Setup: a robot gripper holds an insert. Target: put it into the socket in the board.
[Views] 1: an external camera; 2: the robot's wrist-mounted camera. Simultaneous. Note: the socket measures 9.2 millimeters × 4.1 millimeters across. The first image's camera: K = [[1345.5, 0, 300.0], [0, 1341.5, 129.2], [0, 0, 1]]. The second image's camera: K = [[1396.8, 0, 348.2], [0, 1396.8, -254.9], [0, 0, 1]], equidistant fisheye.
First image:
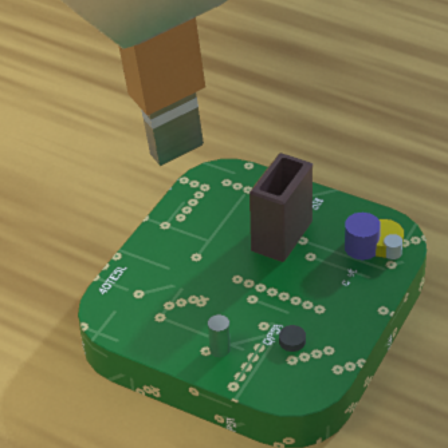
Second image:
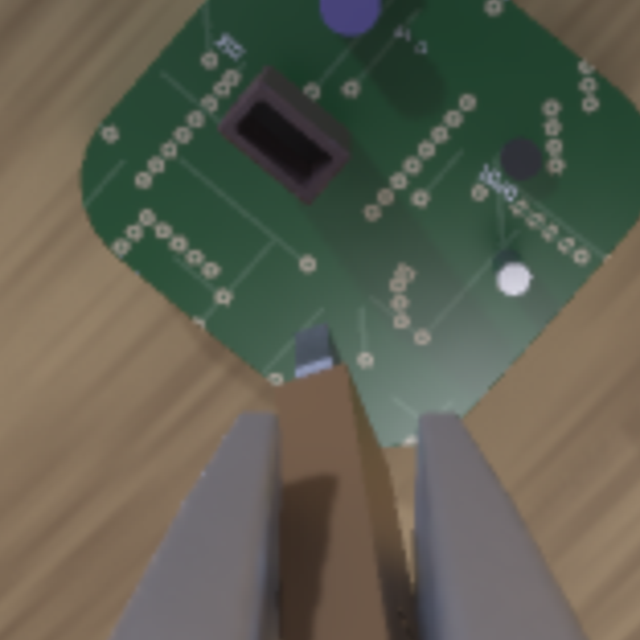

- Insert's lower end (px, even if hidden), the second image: (325, 365)

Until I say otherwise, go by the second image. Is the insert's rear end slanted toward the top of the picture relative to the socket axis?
No

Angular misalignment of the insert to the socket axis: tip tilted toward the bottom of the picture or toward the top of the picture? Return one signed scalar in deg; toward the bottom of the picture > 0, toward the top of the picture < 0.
-4
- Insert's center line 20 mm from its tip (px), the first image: (161, 55)
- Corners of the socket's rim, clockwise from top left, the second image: (260, 96), (334, 158), (306, 190), (232, 129)
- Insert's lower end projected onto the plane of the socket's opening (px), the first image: (181, 211)
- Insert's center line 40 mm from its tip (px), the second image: (353, 609)
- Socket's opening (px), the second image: (283, 144)
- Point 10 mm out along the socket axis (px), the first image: (281, 131)
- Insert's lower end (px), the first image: (177, 150)

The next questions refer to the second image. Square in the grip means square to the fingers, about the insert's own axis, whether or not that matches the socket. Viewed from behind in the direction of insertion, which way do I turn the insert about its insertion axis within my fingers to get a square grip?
Clockwise

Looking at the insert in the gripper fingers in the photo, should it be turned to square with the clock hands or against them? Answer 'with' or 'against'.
with

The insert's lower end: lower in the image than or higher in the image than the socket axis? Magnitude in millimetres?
Lower, 17.8 mm

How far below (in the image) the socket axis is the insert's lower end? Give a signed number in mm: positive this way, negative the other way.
+17.8
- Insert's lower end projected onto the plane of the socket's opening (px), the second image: (329, 321)
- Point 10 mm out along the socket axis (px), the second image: (277, 163)
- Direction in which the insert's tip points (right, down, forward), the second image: [-0.06, 0.04, 1.00]

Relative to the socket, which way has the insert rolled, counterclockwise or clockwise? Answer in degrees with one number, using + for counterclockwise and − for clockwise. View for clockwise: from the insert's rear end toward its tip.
-30
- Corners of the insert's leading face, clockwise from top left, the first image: (151, 155), (193, 134), (202, 145), (160, 166)

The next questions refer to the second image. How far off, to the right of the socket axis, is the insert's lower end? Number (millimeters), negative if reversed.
+4.3

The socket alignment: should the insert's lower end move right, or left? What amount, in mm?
Left, 4.3 mm
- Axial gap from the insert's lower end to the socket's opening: 13.2 mm
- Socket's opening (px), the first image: (281, 176)

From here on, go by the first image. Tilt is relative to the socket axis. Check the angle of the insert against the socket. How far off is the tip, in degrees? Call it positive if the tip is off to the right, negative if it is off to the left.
+4°

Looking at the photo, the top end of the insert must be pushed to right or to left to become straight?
right

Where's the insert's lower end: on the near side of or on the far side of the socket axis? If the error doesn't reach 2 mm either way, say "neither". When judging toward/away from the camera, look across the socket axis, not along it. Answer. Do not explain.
Near side

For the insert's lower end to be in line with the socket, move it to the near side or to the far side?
Far side
